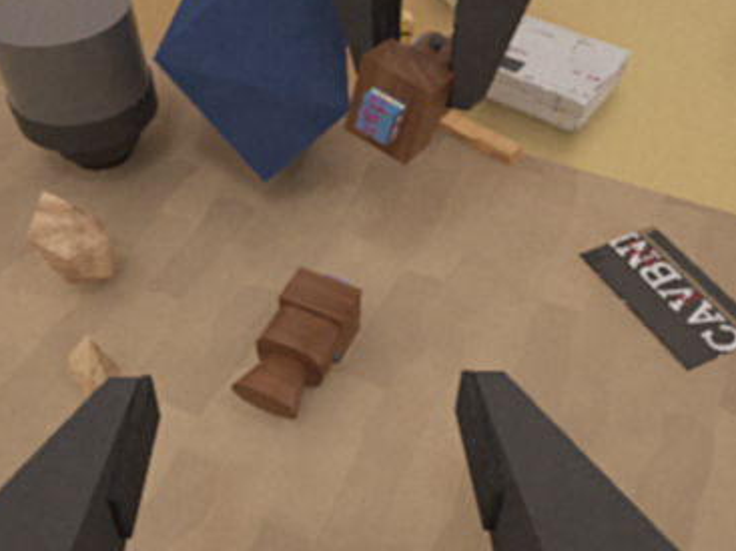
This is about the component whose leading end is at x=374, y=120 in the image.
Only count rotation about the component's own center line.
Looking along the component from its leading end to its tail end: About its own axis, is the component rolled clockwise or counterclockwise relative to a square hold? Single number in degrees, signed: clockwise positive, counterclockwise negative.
15.9
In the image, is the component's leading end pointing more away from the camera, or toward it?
Toward
